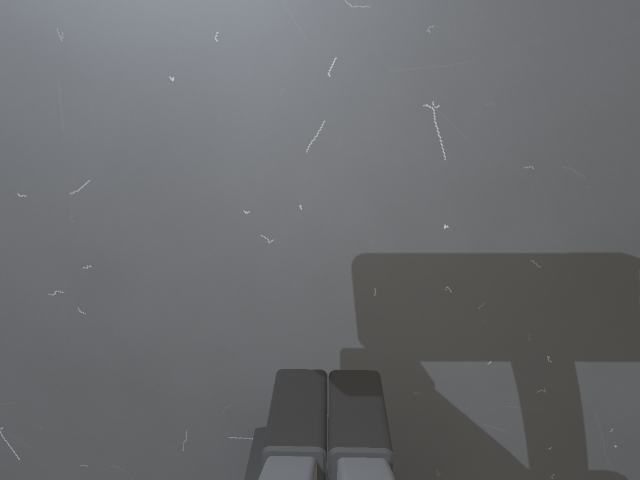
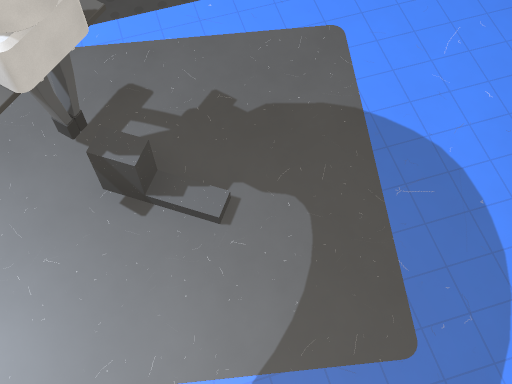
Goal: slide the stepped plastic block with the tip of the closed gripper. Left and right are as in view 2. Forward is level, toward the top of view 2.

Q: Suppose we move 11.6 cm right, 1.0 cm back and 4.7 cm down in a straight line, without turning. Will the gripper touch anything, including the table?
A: Yes
